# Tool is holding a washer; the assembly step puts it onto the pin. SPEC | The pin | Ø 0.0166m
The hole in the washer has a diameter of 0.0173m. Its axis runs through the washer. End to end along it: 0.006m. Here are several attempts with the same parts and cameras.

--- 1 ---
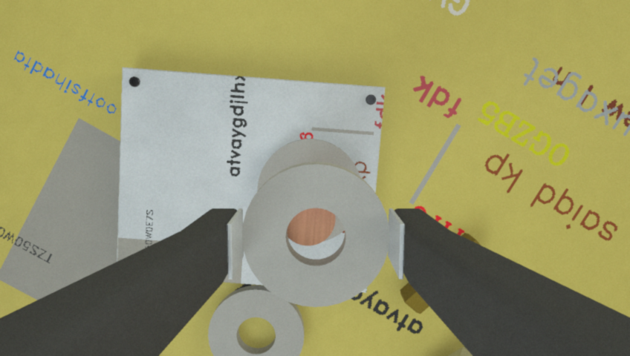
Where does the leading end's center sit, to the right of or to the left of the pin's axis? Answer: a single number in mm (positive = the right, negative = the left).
+2.4
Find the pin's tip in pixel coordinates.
[307, 219]
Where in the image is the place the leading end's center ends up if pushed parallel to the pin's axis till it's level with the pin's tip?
[315, 230]
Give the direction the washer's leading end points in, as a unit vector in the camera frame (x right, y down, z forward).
[0.01, -0.15, 0.99]
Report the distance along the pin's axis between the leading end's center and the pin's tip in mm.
Hard to tell from nearly end-on: about 0 to 6 mm. A look from the side would help.

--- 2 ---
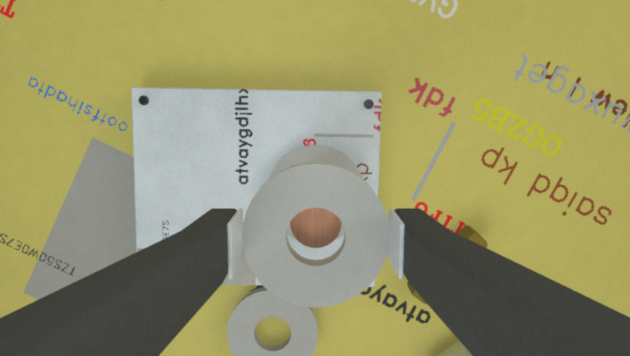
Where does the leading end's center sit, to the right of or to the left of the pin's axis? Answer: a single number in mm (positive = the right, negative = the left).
0.0
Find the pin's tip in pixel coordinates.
[315, 223]
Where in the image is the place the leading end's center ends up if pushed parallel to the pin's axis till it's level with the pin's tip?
[315, 223]
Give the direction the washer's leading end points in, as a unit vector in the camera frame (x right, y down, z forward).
[0.00, -0.12, 0.99]
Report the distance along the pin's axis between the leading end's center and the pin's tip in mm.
Hard to tell from nearly end-on: about 0 to 17 mm. A look from the side would help.

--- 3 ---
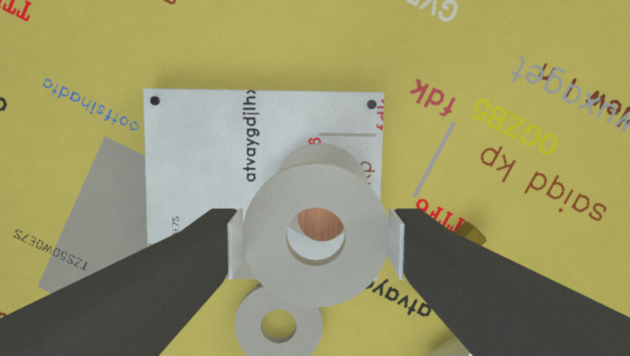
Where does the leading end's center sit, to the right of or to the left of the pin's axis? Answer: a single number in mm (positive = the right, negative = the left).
-2.2
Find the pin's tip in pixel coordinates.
[322, 217]
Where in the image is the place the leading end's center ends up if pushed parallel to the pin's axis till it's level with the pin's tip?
[315, 217]
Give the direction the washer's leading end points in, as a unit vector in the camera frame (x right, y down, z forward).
[0.00, -0.12, 0.99]
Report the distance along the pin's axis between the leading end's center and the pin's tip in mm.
Hard to tell from nearly end-on: about 8 to 25 mm. A look from the side would help.

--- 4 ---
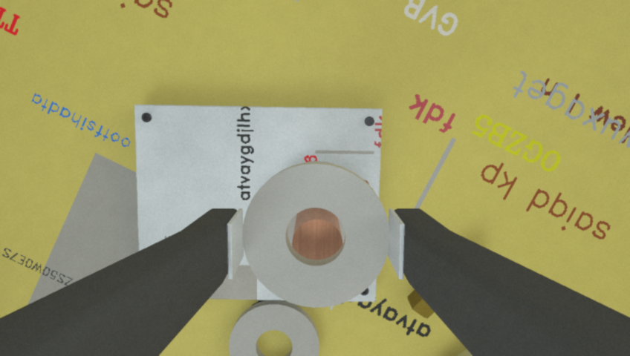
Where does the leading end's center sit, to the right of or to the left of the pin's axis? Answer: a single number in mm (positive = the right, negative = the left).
-0.3
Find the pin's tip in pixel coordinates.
[317, 244]
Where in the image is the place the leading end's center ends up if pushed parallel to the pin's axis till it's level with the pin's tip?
[316, 222]
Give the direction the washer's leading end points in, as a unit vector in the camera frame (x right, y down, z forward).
[0.05, -0.12, 0.99]
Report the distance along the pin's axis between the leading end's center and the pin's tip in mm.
12.1 mm

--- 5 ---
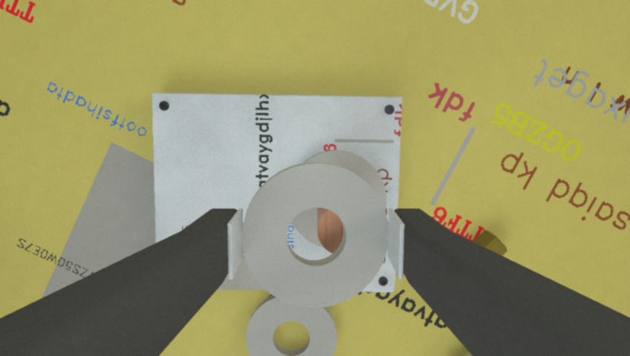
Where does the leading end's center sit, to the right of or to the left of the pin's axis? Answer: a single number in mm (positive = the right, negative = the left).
-9.1
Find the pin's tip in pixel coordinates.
[343, 230]
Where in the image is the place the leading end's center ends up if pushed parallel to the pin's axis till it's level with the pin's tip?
[314, 223]
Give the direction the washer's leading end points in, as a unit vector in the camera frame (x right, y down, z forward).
[-0.10, -0.11, 0.99]
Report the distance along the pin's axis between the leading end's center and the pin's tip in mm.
10.6 mm
